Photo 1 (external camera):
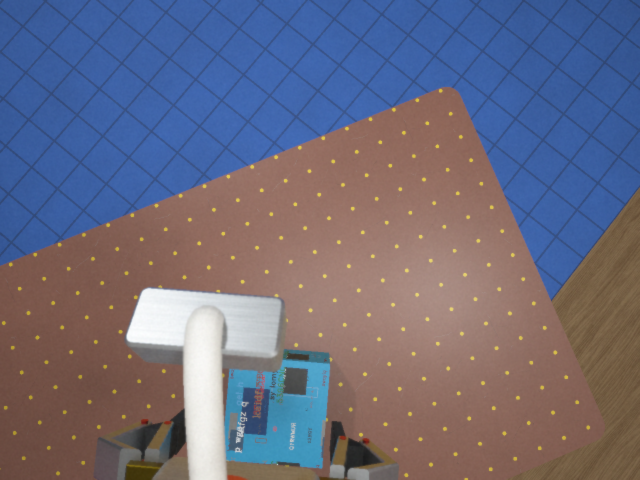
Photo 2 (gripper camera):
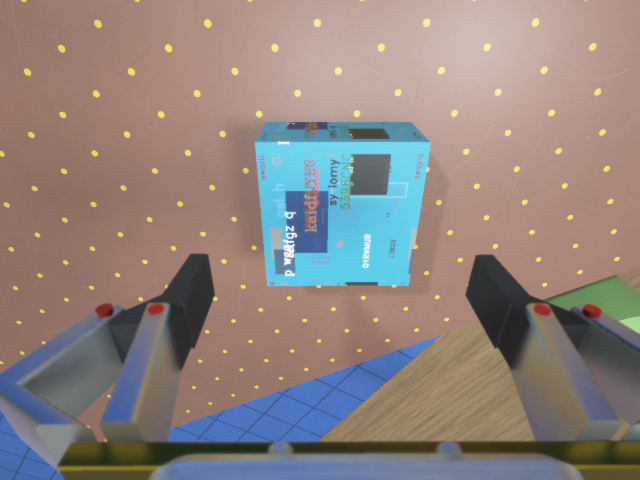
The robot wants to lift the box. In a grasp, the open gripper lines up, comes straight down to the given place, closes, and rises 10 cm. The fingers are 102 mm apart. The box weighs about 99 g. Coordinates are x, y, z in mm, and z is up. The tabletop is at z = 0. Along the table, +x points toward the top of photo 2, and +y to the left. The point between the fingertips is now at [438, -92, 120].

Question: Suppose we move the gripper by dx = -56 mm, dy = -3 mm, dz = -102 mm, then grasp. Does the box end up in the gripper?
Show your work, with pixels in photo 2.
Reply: Open fingertips: [263, 255] and [407, 256]
Their height above the table: 18 mm
Way in: clear.
The fingers overlap it by 29 mm from their tips.
Width at the pads: 91 mm
Once gripped, the pads press on it head-on.
Weight: about 99 g
Center of mass: [338, 205], 43 mm horizontally from the middle of where it's gripped
The pads can hold that.
Answer: Yes.

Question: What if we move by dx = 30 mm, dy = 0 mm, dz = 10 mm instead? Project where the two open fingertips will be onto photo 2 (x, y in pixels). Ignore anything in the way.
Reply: [190, 219] and [499, 220]

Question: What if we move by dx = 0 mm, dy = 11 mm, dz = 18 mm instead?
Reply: [168, 304] and [457, 305]

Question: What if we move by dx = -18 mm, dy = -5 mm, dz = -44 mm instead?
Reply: [247, 253] and [442, 253]

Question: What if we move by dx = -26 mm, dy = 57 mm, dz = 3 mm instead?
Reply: [82, 329] and [325, 329]

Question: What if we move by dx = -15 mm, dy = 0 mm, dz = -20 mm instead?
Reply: [227, 276] and [447, 276]

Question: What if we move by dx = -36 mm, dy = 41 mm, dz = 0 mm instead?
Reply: [131, 342] and [361, 342]

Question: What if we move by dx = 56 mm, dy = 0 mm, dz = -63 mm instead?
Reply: [227, 96] and [446, 97]

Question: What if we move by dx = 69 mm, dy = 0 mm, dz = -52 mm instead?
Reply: [218, 69] and [459, 71]
